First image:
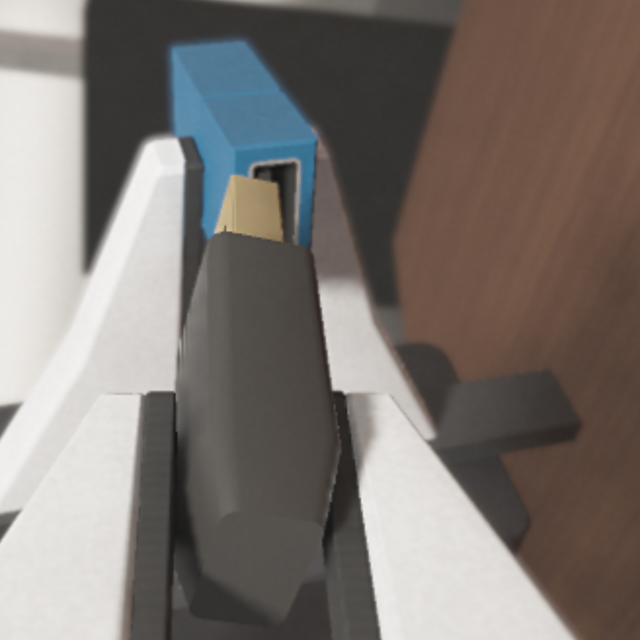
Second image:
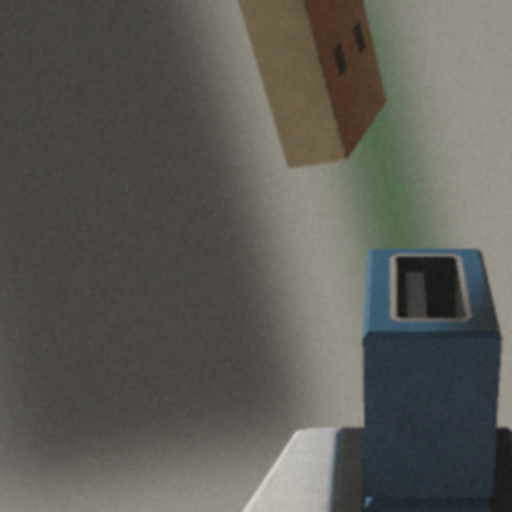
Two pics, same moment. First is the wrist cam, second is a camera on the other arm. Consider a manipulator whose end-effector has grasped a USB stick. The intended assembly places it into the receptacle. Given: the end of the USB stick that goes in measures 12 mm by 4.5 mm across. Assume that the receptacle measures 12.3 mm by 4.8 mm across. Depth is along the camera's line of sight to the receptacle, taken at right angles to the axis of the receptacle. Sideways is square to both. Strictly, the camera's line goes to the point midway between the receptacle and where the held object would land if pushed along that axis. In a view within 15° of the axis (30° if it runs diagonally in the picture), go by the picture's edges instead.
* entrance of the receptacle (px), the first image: (273, 216)
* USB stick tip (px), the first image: (239, 231)
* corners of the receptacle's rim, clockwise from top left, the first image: (252, 165), (297, 161), (292, 263), (251, 268)
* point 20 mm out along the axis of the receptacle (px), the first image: (334, 319)
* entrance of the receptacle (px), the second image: (428, 285)
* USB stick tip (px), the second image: (340, 135)
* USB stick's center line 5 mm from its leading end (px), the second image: (322, 64)
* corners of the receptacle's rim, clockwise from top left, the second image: (395, 256), (456, 256), (466, 319), (396, 319)
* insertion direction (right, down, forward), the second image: [0.00, 0.86, 0.51]
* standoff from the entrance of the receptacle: 9.7 mm
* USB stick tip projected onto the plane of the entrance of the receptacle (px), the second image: (344, 264)
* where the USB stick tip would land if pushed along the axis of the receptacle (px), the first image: (215, 186)

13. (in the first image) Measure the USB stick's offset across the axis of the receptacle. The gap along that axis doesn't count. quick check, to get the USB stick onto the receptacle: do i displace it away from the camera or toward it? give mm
away from the camera, 6.7 mm

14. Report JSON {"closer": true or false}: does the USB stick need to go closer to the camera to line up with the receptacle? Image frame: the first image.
{"closer": false}

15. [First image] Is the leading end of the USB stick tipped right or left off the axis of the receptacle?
right

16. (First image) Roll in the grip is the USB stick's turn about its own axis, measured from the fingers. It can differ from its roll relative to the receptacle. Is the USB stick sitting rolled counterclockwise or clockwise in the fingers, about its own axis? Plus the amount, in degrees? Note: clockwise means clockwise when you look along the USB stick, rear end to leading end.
13 deg clockwise

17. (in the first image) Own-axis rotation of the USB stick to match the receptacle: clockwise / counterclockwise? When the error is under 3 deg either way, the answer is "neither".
counterclockwise

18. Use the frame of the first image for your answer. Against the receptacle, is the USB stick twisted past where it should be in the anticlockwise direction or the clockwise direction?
clockwise

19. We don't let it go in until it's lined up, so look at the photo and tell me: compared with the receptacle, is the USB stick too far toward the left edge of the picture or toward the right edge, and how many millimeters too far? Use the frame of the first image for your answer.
Toward the left edge, 3.7 mm

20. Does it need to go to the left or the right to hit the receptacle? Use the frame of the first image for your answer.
right

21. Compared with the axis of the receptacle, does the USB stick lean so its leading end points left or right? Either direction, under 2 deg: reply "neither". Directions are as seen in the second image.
right
